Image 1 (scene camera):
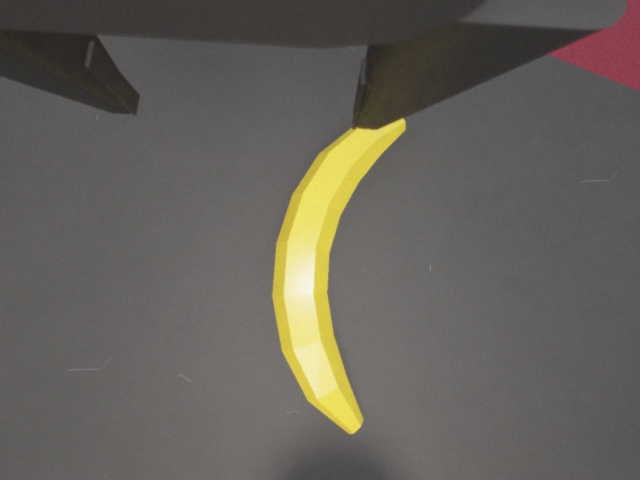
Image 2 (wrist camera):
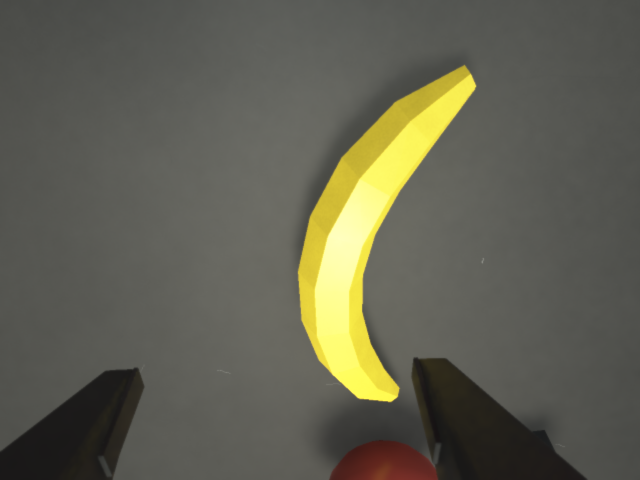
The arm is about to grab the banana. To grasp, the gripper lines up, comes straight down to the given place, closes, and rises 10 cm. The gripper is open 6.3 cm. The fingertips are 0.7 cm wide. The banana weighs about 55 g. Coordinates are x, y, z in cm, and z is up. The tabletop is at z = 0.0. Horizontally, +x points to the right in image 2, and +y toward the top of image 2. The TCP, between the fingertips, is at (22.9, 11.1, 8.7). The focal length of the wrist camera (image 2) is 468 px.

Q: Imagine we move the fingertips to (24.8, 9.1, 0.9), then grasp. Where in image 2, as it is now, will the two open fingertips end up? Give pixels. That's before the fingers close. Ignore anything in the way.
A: (258, 256) and (416, 250)

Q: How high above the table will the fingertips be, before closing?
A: 0.9 cm

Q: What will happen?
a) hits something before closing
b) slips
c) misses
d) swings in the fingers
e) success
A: e

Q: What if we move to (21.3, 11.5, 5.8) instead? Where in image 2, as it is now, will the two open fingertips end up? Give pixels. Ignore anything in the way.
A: (110, 284) and (334, 276)

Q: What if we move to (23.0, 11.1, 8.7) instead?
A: (145, 374) and (416, 364)

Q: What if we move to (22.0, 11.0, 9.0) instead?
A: (98, 387) and (373, 377)
